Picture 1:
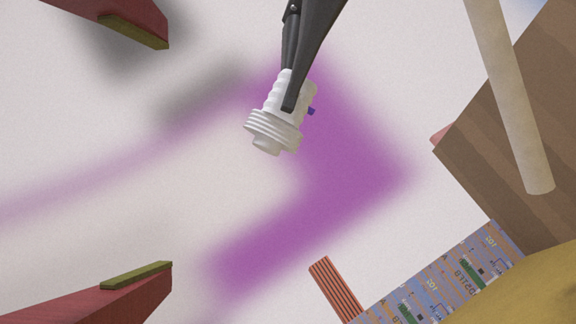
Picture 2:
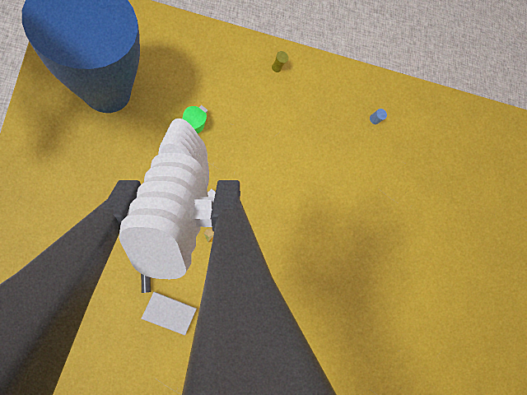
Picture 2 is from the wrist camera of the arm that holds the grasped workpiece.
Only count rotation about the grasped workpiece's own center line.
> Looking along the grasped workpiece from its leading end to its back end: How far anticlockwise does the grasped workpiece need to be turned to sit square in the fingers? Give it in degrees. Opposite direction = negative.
3
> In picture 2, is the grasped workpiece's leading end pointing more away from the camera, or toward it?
Away
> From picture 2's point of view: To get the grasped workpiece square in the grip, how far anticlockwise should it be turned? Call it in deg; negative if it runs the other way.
-3
